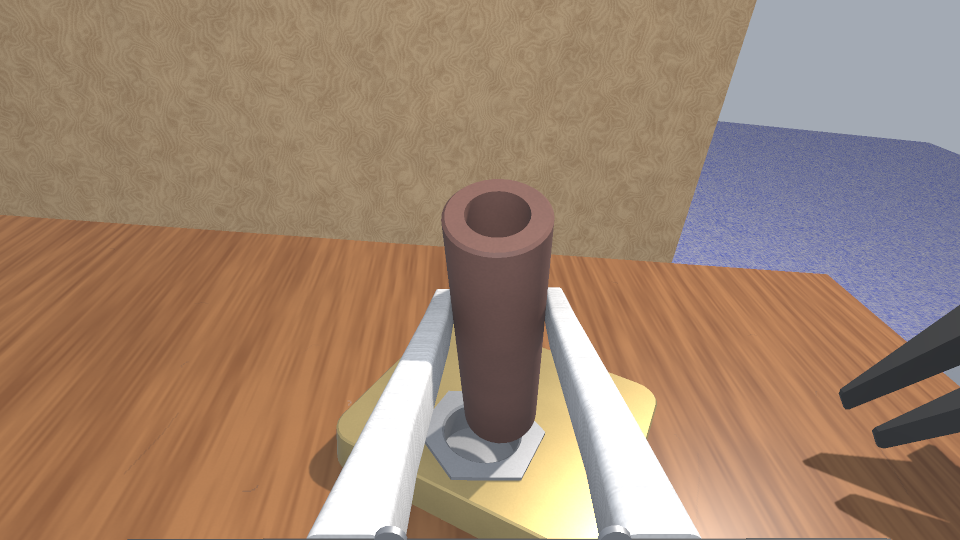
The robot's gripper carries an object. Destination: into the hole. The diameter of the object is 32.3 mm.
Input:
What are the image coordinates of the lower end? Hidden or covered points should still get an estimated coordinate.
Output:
(500, 408)
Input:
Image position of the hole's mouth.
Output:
(482, 430)
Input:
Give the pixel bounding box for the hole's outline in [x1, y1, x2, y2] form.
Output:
[444, 403, 519, 461]
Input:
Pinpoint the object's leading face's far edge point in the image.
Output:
(503, 377)
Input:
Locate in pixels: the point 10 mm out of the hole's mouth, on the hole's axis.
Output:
(484, 414)
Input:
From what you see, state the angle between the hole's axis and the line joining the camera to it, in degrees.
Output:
43.9
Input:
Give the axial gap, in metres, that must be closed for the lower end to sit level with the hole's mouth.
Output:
0.011 m
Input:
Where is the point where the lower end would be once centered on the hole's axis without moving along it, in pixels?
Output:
(484, 412)
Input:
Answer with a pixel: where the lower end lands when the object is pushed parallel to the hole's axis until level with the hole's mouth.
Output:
(497, 426)
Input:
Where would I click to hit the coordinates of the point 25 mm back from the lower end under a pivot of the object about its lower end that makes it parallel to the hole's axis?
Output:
(507, 365)
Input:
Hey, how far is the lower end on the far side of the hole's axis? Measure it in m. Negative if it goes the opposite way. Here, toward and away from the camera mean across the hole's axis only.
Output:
0.004
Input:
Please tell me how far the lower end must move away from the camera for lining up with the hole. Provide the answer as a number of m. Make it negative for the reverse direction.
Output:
-0.004
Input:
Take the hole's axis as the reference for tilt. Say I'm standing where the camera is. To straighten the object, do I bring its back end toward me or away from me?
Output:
Away
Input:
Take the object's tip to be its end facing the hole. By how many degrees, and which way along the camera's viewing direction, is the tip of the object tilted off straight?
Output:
20.2° away from the camera
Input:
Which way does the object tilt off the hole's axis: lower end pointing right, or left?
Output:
right
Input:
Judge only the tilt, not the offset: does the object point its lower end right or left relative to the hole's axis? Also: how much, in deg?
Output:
5.2° right
